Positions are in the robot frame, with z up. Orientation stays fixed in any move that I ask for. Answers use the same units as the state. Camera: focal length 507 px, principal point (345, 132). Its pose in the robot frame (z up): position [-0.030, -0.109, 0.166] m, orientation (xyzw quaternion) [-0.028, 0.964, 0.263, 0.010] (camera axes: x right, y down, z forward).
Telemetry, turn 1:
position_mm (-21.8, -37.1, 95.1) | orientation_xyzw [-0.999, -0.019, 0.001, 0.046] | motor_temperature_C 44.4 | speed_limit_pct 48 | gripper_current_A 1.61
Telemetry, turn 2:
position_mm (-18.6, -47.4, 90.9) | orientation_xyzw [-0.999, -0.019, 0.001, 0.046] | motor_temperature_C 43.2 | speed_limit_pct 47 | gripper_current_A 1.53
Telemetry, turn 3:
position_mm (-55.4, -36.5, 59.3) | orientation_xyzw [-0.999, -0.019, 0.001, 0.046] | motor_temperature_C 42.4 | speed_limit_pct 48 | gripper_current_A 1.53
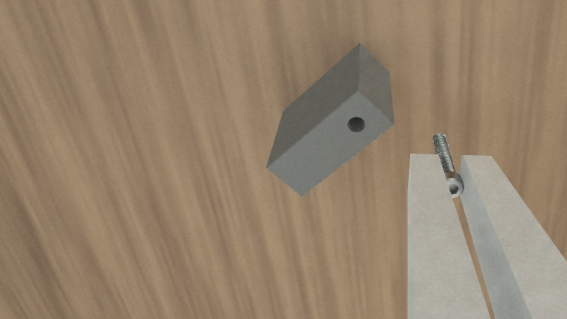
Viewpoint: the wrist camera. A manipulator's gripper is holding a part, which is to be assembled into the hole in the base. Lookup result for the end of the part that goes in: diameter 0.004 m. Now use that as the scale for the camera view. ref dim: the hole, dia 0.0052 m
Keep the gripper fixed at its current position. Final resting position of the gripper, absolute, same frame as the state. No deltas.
(-55.4, -36.5, 59.3)
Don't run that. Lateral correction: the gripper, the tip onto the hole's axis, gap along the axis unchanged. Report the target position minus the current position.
(23.6, 0.1, 0.0)
